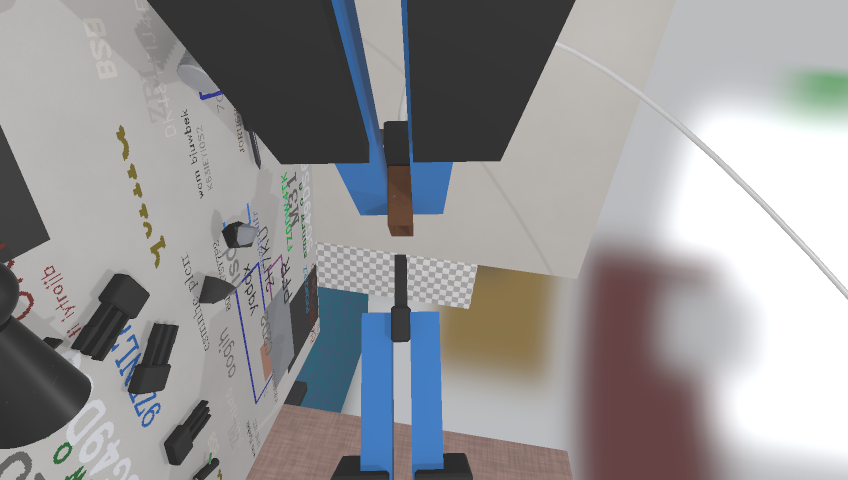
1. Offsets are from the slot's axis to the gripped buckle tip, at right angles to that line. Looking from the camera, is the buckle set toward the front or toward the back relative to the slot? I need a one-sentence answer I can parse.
It is set toward the back.
